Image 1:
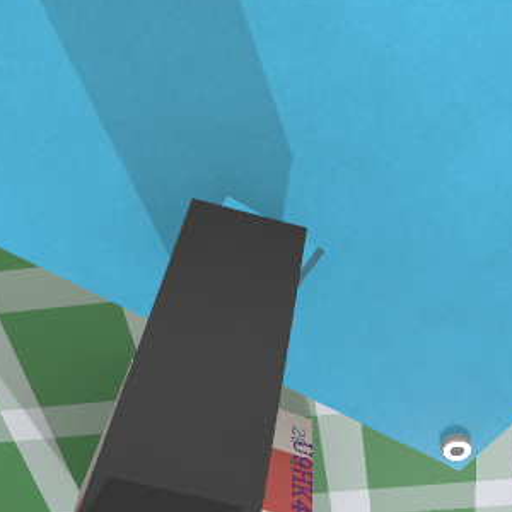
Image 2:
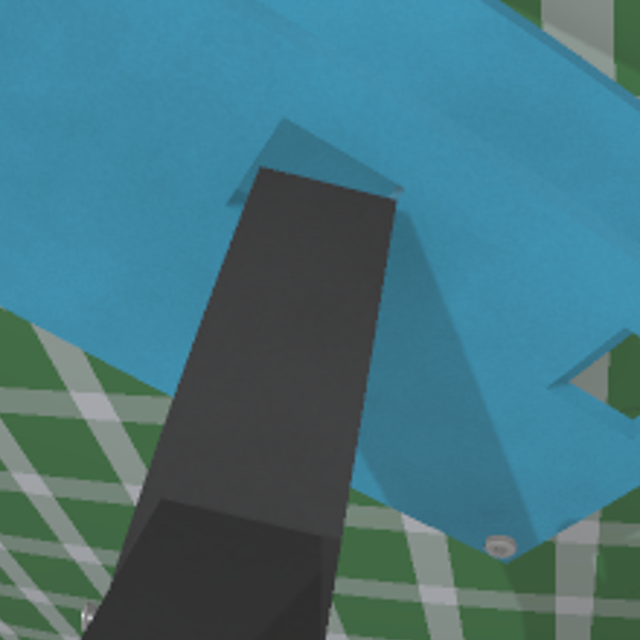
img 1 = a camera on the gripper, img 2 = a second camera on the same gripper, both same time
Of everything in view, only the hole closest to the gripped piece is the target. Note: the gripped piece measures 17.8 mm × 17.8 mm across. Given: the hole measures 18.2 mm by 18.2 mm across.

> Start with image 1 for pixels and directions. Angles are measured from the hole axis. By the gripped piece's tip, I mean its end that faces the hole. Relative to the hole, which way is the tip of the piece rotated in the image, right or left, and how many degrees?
Right, 4 degrees
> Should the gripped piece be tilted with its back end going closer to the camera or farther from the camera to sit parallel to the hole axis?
closer
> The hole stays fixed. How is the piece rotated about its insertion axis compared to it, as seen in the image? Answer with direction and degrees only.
counterclockwise 19 degrees
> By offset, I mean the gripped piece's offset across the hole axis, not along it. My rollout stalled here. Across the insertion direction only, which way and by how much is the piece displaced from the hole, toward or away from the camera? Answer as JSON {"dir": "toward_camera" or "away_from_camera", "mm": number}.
{"dir": "toward_camera", "mm": 3.5}
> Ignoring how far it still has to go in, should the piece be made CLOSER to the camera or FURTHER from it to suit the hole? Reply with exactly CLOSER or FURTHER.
FURTHER
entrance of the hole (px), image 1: (249, 265)
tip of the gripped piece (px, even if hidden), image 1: (240, 254)
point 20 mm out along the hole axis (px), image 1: (240, 338)
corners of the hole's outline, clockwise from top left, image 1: (227, 195), (325, 250), (267, 326), (175, 279)
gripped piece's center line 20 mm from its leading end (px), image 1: (219, 338)
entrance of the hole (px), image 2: (312, 197)
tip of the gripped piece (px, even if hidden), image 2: (316, 232)
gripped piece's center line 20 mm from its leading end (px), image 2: (290, 332)
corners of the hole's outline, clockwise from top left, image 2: (283, 116), (405, 189), (338, 269), (225, 205)
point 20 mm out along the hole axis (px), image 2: (271, 301)
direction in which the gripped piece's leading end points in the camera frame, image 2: [0.11, -0.70, 0.71]
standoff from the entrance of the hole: 2.8 mm
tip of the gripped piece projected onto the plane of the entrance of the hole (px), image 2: (321, 219)
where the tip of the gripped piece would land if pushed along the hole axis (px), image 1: (241, 246)
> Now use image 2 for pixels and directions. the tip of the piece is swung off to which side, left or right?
left
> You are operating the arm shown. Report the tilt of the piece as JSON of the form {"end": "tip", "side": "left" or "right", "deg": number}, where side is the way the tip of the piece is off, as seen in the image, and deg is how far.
{"end": "tip", "side": "left", "deg": 3}
